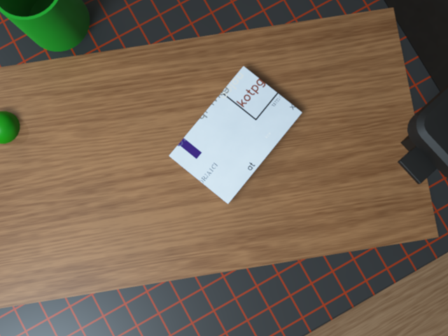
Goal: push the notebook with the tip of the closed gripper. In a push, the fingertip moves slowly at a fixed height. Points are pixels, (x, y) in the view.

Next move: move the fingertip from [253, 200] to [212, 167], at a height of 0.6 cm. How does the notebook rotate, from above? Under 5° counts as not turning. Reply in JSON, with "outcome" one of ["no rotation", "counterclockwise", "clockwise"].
{"outcome": "clockwise"}
